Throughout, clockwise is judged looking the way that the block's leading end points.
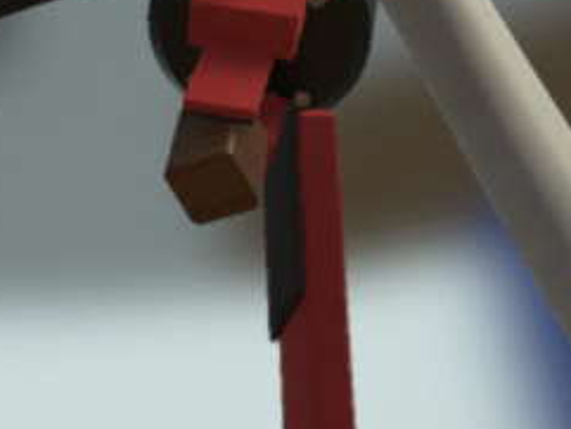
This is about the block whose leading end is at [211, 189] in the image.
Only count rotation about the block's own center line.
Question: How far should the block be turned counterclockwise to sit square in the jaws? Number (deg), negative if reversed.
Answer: 30

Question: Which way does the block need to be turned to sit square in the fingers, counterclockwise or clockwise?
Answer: Counterclockwise
